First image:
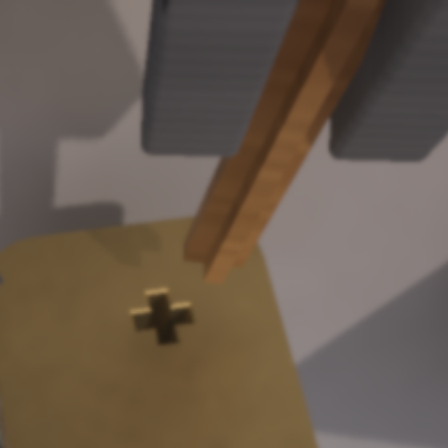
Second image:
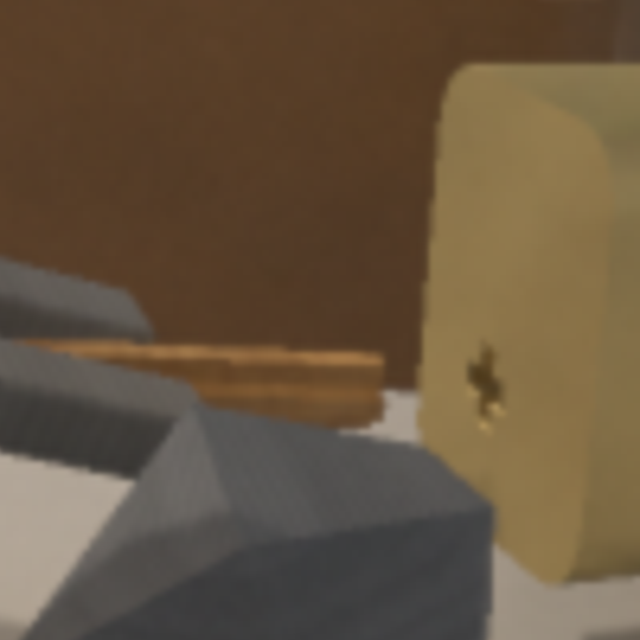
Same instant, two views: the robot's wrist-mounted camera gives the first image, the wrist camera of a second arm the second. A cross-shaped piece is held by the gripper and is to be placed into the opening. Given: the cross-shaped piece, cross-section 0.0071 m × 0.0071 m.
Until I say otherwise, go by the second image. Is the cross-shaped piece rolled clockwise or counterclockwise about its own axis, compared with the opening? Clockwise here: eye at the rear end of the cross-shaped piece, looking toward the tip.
Clockwise
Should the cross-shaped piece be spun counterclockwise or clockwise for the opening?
Counterclockwise
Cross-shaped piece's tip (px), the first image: (212, 255)
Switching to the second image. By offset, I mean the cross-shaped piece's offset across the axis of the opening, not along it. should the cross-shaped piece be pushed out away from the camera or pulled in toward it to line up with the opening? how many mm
pulled in toward the camera, 5.5 mm
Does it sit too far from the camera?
Yes.
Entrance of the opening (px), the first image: (162, 317)
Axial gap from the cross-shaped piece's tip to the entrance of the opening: 9.1 mm
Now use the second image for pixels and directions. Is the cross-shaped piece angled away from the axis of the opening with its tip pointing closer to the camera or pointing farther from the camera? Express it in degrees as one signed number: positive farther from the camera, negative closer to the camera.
-3
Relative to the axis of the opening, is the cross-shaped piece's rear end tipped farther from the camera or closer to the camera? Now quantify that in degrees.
3 deg farther
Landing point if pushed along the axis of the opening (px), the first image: (199, 299)
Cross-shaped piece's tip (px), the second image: (375, 392)
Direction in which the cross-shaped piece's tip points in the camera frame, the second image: [0.94, 0.02, 0.35]
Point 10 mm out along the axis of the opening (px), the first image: (173, 269)
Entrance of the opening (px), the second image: (484, 386)
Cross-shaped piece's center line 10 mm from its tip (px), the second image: (275, 388)
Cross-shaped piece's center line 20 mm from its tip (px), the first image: (272, 137)
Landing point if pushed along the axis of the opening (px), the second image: (461, 386)
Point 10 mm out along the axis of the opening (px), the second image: (388, 392)
